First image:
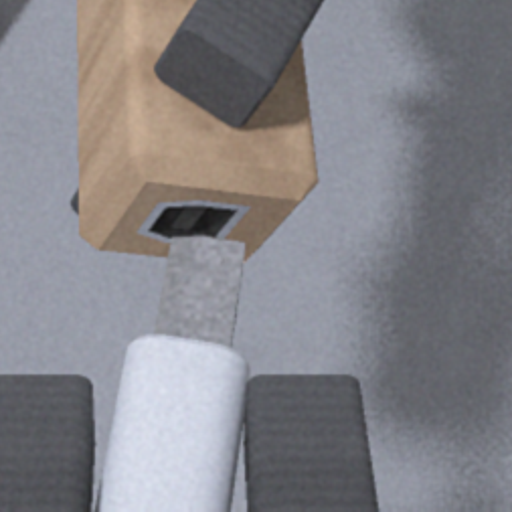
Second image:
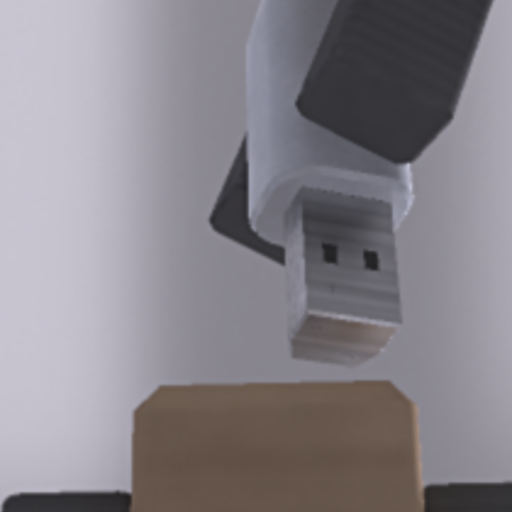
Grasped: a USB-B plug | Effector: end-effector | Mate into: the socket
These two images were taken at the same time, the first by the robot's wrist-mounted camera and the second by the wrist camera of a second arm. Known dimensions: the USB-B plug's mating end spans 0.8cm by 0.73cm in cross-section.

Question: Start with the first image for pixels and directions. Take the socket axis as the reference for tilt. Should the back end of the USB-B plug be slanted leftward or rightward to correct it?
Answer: It should be slanted rightward.
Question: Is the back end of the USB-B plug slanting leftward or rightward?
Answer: It slants leftward.
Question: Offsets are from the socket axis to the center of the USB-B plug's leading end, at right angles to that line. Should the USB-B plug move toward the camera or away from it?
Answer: away
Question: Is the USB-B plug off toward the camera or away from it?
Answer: toward
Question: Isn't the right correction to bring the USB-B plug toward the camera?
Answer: No
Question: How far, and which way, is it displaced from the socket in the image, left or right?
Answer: 1.6 mm right
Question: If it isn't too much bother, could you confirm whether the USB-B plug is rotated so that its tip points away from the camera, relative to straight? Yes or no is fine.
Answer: Yes
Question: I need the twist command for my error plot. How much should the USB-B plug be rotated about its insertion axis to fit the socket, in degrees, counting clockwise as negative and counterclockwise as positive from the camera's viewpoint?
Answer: -19.5°
